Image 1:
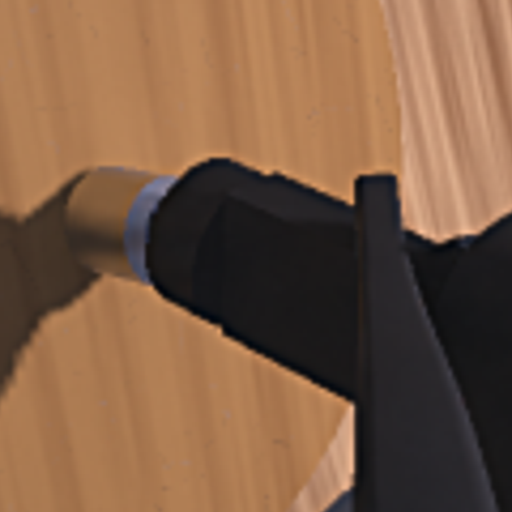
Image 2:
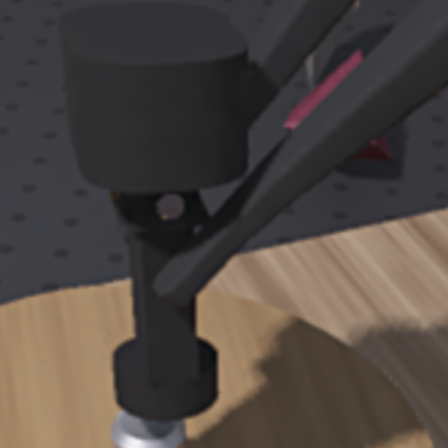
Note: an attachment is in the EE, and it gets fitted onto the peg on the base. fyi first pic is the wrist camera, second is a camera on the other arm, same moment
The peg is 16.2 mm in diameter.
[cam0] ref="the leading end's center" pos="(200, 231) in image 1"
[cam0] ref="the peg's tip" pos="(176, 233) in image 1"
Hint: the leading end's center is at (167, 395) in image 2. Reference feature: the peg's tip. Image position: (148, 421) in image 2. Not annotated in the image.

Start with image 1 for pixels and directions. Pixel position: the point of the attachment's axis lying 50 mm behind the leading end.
(494, 373)
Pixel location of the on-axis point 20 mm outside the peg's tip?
(276, 254)
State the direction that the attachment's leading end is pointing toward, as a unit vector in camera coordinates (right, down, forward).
[-0.74, -0.39, 0.55]
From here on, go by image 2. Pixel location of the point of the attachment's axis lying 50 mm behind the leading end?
(155, 148)
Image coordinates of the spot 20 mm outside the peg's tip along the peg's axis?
(146, 347)
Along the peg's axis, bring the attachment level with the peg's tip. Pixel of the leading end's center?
(167, 428)
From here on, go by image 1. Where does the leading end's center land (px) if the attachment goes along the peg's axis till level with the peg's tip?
(155, 221)
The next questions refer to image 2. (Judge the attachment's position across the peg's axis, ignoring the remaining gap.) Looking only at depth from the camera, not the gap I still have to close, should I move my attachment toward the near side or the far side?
Toward the far side.
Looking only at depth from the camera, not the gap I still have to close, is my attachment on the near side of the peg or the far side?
It's on the near side.
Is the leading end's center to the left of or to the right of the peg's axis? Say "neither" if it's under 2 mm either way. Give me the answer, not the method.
Right
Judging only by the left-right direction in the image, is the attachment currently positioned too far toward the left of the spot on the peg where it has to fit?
No
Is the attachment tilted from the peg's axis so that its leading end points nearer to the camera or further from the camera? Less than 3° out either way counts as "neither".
Nearer
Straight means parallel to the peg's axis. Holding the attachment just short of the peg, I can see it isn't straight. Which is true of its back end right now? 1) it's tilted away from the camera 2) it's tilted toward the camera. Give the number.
1
